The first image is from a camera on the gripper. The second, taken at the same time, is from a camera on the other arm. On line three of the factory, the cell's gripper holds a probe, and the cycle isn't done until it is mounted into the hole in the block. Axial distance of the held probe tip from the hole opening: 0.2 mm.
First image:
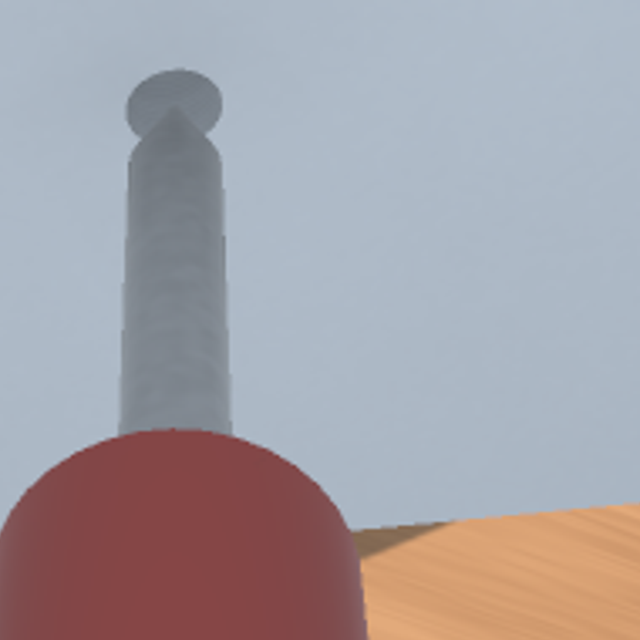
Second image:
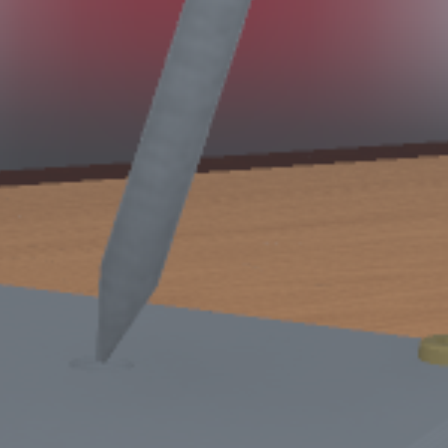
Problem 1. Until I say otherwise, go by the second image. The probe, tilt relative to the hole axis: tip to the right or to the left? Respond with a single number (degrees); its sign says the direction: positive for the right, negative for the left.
-16
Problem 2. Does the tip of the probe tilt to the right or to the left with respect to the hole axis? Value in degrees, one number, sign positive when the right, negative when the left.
-16
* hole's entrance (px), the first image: [174, 108]
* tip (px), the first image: [175, 111]
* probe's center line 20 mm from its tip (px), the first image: [175, 304]
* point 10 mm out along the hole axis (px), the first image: [201, 243]
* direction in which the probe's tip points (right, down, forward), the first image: [0.00, -0.40, 0.92]
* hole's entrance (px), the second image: [101, 364]
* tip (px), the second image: [101, 361]
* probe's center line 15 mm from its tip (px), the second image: [164, 167]
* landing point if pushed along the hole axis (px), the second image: [101, 364]
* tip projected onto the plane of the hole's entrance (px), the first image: [174, 108]
